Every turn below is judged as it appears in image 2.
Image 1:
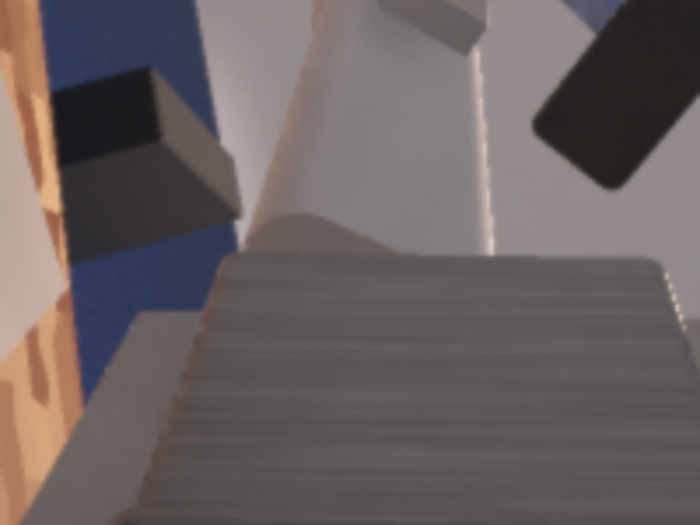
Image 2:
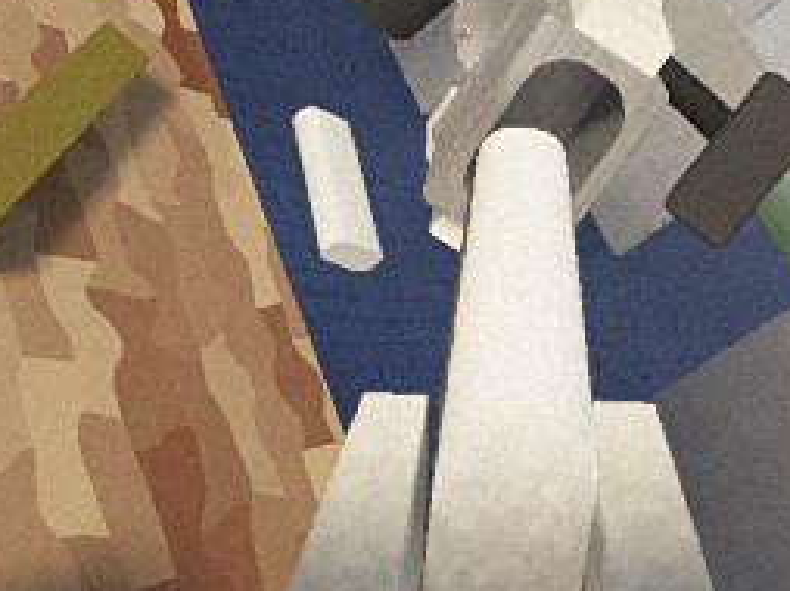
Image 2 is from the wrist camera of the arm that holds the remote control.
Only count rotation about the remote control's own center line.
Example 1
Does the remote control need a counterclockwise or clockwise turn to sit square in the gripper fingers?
Counterclockwise

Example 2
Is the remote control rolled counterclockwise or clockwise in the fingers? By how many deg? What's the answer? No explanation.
Clockwise, 4°
